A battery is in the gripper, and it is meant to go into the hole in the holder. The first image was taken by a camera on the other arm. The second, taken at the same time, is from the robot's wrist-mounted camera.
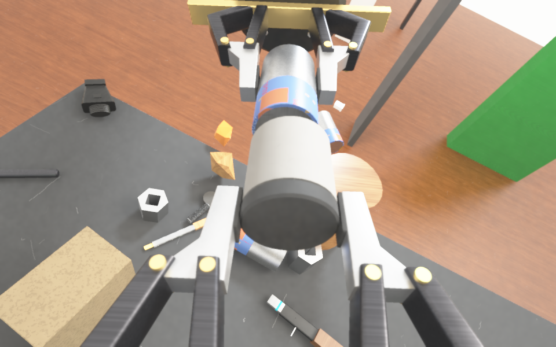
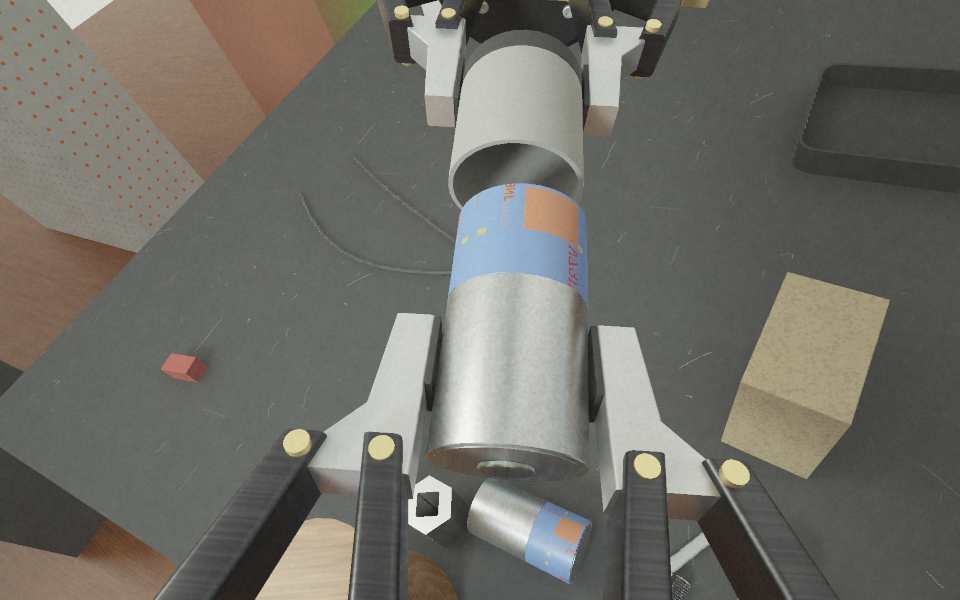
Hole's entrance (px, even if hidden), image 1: (290, 148)
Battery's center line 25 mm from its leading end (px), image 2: (516, 310)
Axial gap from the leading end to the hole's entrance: 11.8 mm
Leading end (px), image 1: (285, 132)
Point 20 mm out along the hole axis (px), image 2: (511, 251)
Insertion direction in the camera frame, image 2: [0.08, -0.88, 0.47]
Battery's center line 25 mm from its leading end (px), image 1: (286, 103)
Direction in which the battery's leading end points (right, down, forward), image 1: [-0.05, 0.73, -0.68]
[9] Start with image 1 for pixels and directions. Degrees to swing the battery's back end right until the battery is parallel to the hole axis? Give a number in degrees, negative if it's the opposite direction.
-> -1
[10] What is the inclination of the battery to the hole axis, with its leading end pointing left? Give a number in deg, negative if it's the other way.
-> +1
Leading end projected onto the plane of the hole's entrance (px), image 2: (524, 190)
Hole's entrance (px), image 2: (515, 189)
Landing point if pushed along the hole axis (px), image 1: (284, 148)
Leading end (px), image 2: (522, 225)
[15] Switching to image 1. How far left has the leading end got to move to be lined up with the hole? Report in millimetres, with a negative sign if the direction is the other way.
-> -2.4
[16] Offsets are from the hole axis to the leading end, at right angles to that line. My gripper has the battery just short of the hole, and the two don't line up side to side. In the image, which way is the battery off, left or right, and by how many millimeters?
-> Left, 2.4 mm
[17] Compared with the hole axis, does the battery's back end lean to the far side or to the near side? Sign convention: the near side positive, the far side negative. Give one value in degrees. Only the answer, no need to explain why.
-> +1
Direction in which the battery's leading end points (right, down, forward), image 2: [0.09, -0.87, 0.49]
